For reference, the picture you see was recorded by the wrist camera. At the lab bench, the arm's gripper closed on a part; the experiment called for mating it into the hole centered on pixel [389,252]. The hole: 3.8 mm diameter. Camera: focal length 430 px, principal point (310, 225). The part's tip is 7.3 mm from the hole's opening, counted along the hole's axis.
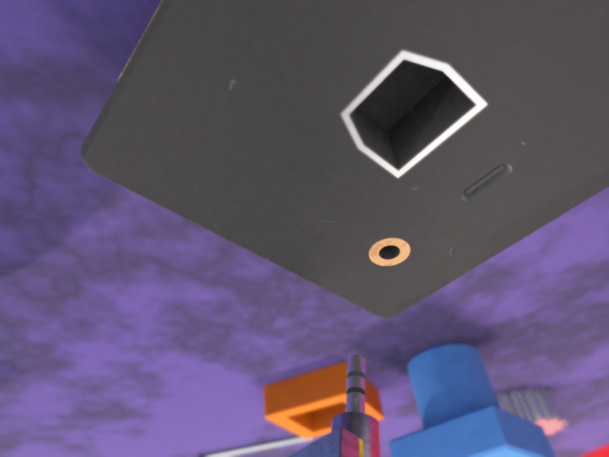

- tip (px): (356, 357)
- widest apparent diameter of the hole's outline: 22 px
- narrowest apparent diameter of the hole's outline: 14 px
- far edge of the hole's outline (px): (390, 259)
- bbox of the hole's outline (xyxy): [378, 245, 400, 259]
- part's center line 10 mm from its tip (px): (355, 403)
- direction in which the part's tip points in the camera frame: [0.10, -0.62, 0.78]
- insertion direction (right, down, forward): [-0.03, -0.70, 0.72]
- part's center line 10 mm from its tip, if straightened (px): (361, 406)
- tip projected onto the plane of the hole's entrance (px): (353, 326)
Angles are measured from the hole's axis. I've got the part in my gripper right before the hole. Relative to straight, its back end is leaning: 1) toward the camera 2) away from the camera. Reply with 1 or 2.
1
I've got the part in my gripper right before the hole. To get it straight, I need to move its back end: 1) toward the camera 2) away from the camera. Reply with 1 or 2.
2
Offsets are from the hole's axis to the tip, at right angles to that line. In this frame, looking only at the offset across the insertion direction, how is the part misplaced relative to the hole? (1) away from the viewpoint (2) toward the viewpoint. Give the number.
1
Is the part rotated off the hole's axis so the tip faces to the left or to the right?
right
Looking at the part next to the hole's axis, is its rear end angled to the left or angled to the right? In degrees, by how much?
left, 6°
